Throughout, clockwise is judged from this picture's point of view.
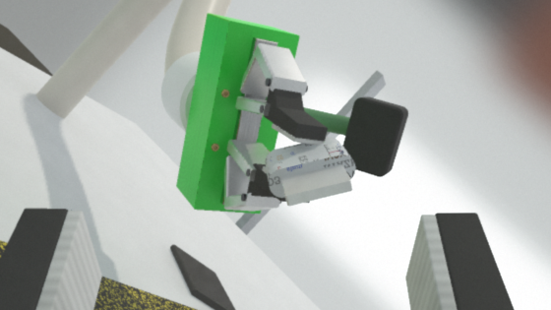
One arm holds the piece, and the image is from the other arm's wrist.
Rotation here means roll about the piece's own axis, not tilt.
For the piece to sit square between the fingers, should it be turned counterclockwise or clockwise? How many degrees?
clockwise, 25.3 degrees
